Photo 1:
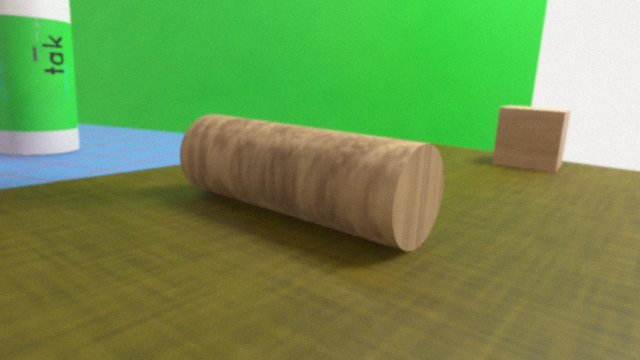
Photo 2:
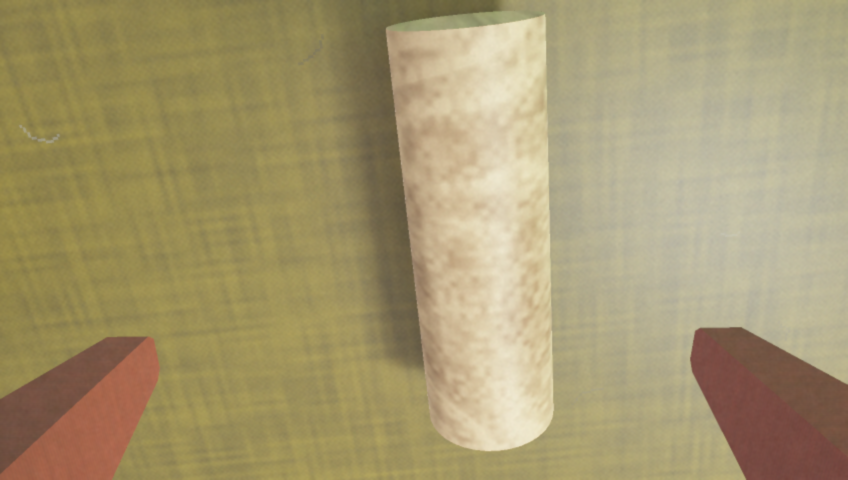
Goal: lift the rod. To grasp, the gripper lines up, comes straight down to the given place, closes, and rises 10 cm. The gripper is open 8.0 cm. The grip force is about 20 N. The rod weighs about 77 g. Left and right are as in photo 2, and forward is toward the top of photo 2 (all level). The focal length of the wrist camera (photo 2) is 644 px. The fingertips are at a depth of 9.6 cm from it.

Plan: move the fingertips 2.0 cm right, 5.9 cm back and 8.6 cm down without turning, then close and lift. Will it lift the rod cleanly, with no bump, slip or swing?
Yes.
